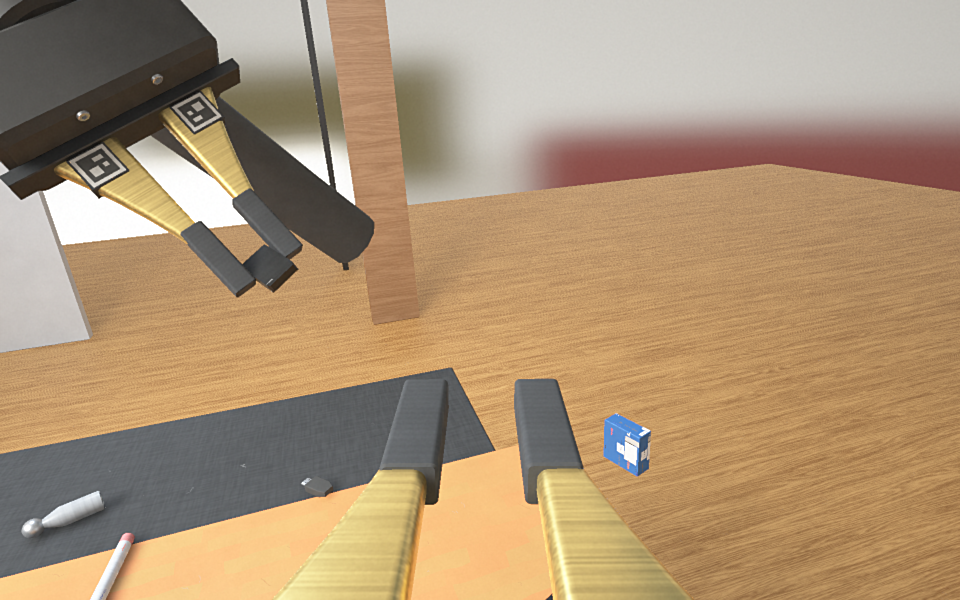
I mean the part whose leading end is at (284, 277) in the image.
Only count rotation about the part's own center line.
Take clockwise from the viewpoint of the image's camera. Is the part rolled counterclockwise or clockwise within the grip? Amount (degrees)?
counterclockwise, 8 degrees
